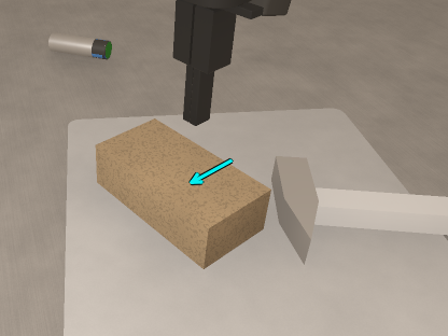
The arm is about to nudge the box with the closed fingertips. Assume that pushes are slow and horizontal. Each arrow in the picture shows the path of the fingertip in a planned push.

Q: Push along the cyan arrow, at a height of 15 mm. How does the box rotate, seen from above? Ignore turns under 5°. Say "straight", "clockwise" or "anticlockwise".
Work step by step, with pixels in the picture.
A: The push goes from [230, 160] to [191, 182].
In the picture, it goes mostly left.
The center of mass is at [176, 185].
The push's line passes through the center of mass.
Pushing left, through the center of mass, slides it with almost no turn.
Answer: straight
